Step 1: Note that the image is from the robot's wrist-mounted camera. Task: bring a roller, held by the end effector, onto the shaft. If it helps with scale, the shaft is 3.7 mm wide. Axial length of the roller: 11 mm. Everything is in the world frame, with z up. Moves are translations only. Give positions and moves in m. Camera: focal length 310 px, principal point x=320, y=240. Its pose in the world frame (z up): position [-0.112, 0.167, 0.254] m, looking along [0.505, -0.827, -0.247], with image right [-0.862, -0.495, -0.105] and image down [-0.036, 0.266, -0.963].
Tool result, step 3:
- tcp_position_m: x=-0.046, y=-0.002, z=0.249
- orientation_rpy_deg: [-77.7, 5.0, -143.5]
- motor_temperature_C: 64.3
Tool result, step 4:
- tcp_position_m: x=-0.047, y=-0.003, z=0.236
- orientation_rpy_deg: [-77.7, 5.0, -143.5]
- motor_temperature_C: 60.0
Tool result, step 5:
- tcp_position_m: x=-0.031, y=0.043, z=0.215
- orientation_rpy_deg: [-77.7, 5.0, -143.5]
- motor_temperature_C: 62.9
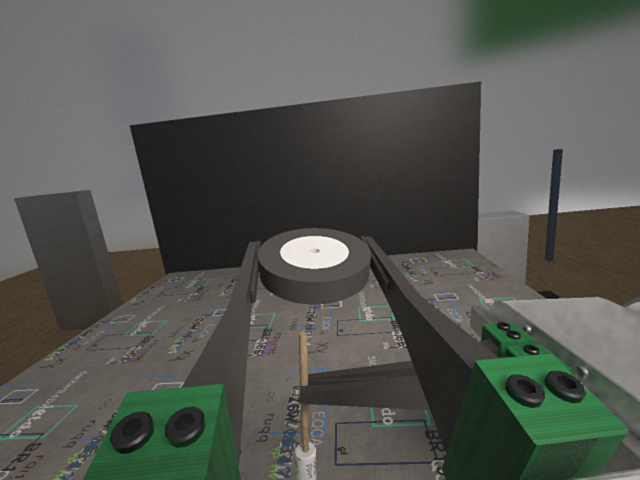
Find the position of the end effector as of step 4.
x=-0.047, y=-0.003, z=0.236
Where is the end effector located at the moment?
x=-0.031, y=0.043, z=0.215
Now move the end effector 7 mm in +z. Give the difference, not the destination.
x=0.000, y=0.000, z=0.007
